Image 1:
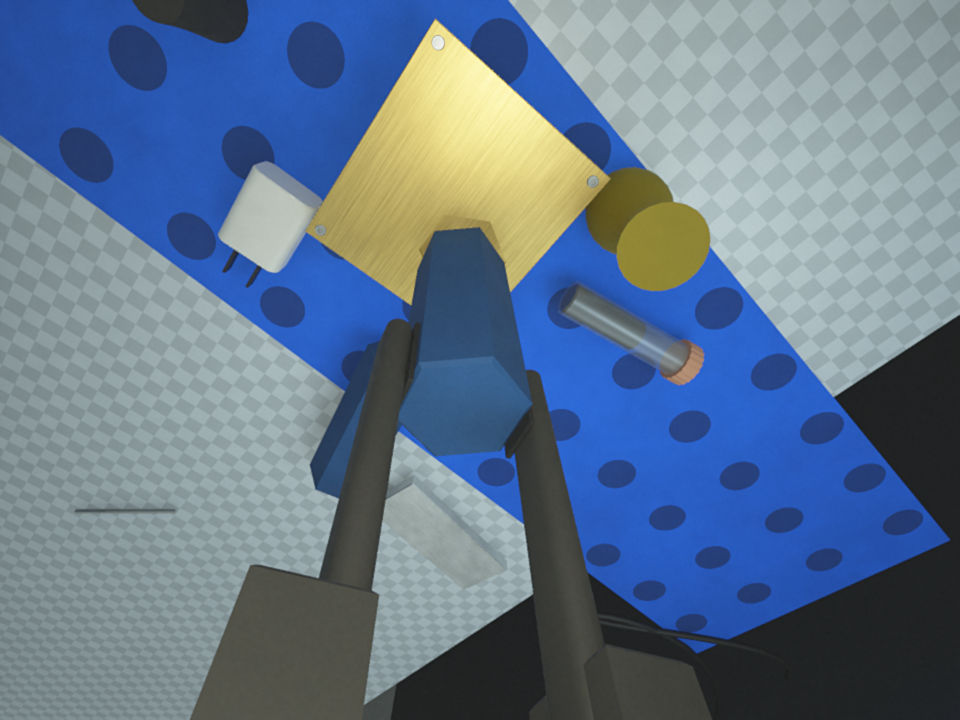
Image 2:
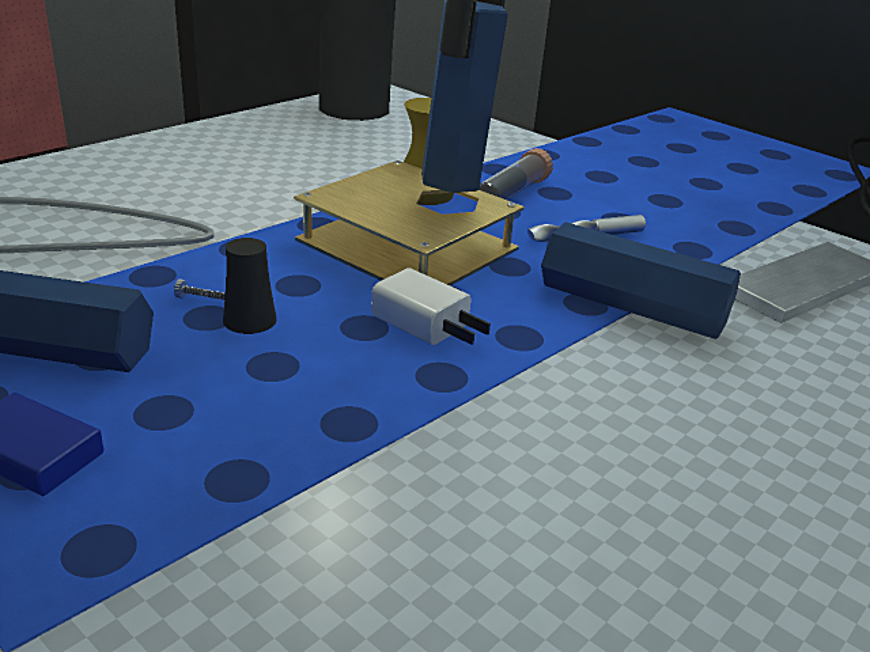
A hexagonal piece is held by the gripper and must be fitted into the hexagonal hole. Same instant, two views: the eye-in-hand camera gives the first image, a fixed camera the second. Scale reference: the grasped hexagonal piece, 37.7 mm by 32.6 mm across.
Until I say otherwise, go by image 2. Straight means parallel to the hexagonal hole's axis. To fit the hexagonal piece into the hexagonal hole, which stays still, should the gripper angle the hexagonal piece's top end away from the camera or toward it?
Angle the top end 4.1 degrees toward the camera.
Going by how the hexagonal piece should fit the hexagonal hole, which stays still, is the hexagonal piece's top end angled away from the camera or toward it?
The top end is angled 4.1 degrees away from the camera.
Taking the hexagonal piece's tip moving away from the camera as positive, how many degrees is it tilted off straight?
-4.1°
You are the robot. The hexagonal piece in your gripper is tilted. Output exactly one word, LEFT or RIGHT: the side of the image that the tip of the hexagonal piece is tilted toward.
LEFT
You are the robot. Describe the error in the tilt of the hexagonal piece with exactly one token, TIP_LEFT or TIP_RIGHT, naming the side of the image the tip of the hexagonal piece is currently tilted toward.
TIP_LEFT
